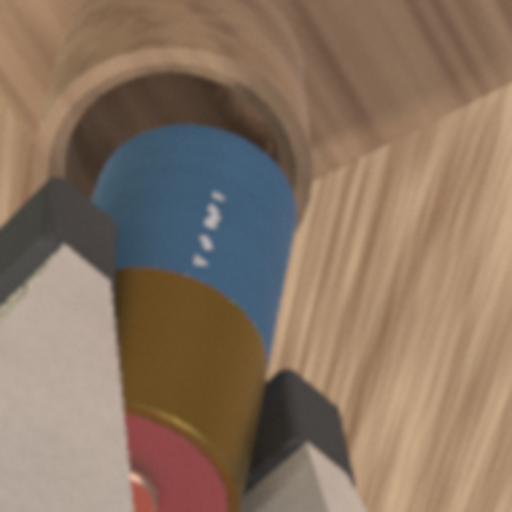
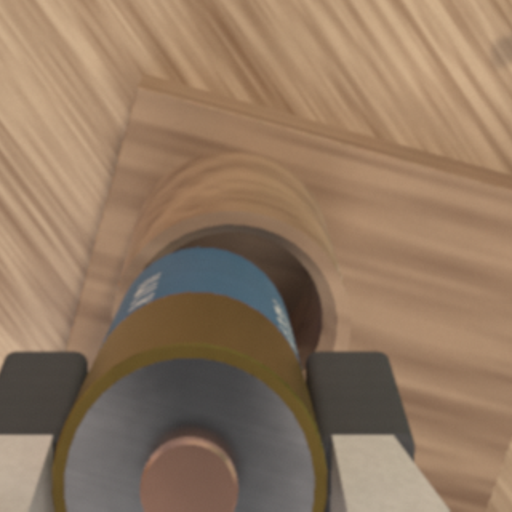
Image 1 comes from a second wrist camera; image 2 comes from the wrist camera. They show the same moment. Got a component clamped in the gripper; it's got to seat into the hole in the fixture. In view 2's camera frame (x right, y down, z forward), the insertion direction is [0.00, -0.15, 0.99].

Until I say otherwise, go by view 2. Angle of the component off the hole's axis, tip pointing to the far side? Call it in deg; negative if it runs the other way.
12

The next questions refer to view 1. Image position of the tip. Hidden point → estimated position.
(196, 207)

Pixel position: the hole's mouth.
(171, 178)

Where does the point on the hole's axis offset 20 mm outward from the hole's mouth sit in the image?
(165, 255)

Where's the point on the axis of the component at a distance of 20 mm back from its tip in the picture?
(168, 306)

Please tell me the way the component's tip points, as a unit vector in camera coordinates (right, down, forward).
[0.21, -0.62, 0.75]

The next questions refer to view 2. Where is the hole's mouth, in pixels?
(231, 325)

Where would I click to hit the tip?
(202, 334)

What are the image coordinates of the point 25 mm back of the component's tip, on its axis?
(197, 392)

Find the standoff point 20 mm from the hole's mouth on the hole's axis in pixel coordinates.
(232, 398)

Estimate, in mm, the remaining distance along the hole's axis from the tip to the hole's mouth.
2.6 mm

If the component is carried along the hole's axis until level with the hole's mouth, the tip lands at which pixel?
(202, 326)

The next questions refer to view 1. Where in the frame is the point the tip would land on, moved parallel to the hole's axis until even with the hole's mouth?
(196, 198)
